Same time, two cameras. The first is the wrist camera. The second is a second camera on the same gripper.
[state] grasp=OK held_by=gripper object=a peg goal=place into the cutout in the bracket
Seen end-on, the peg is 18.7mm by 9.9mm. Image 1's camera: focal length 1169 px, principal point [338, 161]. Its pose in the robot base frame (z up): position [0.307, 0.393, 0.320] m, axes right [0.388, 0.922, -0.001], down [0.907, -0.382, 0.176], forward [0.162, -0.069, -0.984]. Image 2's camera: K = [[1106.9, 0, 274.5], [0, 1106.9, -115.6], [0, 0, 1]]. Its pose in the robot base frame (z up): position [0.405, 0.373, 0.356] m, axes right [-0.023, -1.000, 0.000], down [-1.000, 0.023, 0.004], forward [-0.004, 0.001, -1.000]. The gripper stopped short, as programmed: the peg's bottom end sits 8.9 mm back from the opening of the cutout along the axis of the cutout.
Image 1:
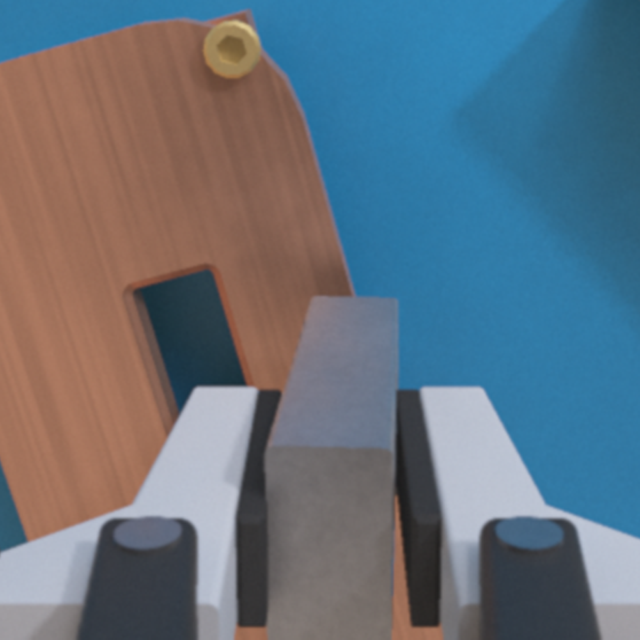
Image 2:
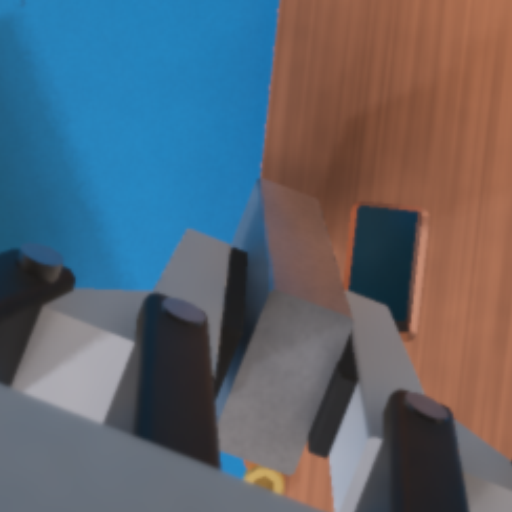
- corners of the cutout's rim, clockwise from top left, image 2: [358, 206], [423, 213], [410, 336], [344, 329]
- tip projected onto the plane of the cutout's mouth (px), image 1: [353, 350]
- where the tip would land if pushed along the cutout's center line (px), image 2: [266, 228]
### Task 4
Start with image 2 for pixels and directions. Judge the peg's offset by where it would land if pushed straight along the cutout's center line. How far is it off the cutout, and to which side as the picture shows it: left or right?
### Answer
17.1 mm to the left
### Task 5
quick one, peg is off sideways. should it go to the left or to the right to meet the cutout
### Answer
to the right
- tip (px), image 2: [265, 247]
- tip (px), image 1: [353, 376]
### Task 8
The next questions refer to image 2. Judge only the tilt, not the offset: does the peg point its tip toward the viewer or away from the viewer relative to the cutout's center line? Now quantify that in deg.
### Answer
toward, 2°
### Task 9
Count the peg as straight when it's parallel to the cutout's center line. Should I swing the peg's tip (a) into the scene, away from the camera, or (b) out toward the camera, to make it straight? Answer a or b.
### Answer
a
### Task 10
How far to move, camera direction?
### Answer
9.0 mm away from the camera.
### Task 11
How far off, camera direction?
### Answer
9.0 mm too close to the camera.
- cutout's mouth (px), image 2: [384, 271]
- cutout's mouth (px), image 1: [192, 354]
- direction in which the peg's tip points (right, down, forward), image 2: [-0.05, -0.03, 1.00]
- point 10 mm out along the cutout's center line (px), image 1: [181, 384]
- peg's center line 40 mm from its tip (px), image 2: [281, 378]
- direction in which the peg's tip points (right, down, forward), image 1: [0.06, -0.17, 0.98]
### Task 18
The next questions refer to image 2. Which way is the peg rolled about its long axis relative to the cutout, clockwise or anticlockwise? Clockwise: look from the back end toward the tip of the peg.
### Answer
clockwise
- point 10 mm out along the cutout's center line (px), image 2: [391, 295]
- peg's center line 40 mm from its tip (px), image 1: [329, 553]
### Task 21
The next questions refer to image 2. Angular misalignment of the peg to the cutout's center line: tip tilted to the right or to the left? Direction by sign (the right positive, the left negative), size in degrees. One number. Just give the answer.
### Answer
-3
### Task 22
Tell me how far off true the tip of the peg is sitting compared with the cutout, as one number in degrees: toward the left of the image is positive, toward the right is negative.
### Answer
3°
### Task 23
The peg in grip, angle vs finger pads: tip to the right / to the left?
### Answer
left
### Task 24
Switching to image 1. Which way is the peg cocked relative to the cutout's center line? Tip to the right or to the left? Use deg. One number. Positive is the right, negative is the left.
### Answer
+3
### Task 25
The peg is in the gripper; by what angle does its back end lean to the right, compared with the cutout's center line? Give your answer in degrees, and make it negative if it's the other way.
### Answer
-3
